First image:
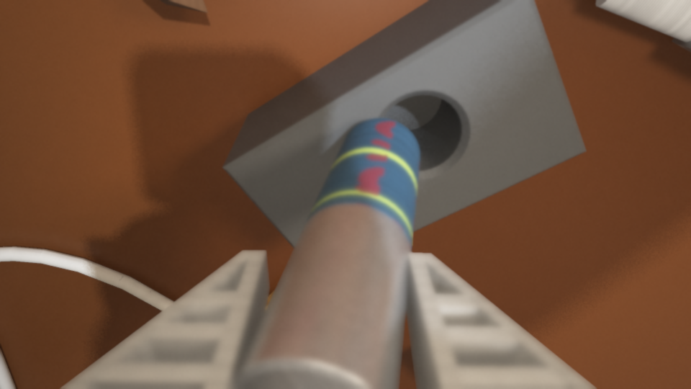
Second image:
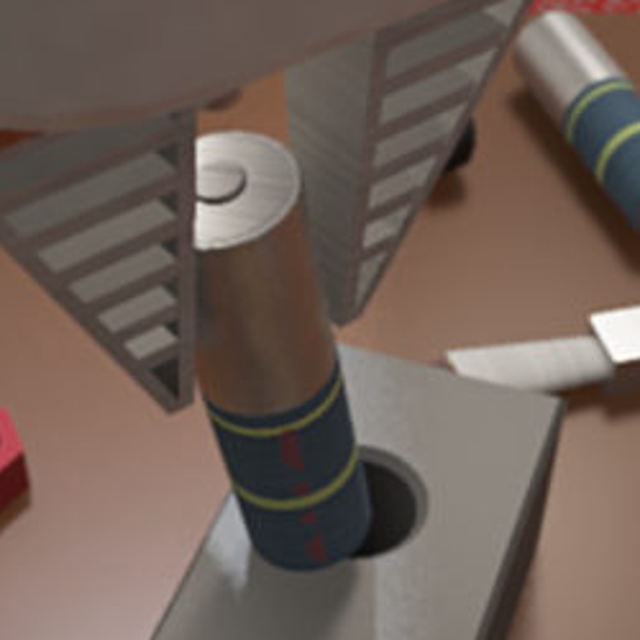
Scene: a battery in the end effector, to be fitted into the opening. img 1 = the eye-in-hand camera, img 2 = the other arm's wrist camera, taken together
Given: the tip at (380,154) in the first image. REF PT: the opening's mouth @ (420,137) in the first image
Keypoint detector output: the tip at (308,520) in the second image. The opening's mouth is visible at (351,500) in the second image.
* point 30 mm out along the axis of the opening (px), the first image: (446,208)
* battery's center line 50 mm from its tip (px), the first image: (337,313)
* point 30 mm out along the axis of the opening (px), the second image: (358,353)
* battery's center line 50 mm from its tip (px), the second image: (244,281)
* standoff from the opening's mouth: 0.0044 m
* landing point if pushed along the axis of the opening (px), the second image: (308,539)
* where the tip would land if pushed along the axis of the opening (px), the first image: (379,145)

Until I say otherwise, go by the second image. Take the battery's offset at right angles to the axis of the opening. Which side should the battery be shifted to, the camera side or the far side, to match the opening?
The far side, 8.0 mm.

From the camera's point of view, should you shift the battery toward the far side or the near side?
The far side

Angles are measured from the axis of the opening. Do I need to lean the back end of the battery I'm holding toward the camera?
No.

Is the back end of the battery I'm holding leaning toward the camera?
Yes.

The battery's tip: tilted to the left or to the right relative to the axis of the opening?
right

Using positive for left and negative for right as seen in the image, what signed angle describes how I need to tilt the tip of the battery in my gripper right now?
9°
